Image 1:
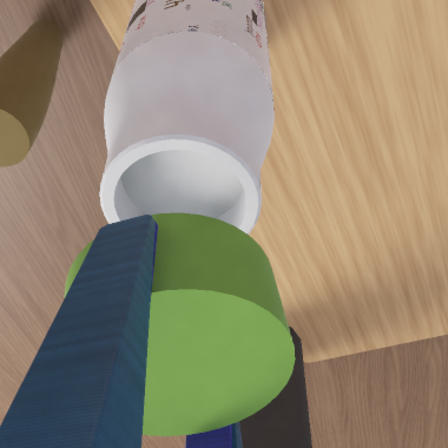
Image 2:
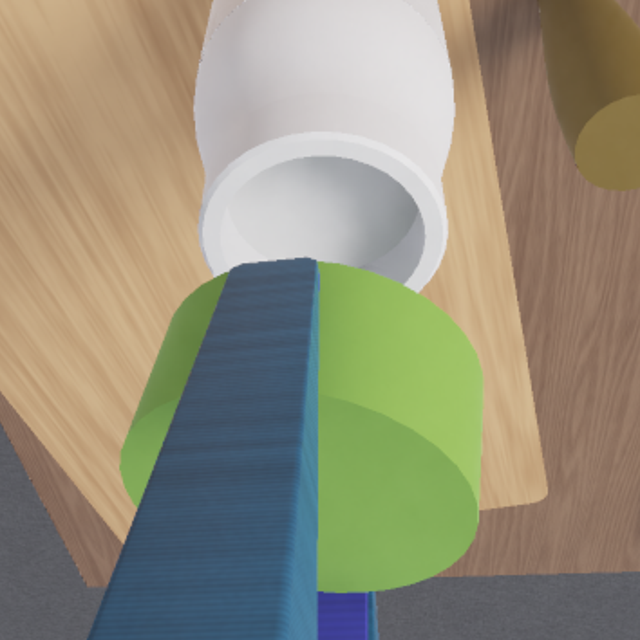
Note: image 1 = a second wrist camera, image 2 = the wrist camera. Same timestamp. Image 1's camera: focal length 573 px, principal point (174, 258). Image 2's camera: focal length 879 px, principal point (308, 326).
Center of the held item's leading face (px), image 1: (170, 294)
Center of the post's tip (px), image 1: (179, 205)
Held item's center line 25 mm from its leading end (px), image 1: (176, 369)
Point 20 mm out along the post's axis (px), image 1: (175, 249)
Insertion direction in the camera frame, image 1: [0.07, -0.71, 0.70]
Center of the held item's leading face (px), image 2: (321, 378)
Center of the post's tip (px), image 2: (322, 242)
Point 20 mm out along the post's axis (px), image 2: (321, 308)
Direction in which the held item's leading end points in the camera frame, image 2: [0.17, -0.71, 0.68]
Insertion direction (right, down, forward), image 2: [0.02, -0.70, 0.71]
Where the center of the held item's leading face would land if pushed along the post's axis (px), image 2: (322, 242)
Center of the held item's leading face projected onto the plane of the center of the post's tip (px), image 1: (179, 205)
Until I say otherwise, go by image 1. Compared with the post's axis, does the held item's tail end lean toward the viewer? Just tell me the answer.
Yes
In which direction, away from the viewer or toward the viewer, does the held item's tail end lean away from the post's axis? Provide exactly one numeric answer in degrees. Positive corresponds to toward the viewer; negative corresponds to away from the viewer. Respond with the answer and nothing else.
+3.8
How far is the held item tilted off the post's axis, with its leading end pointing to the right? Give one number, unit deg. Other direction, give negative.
-7.8
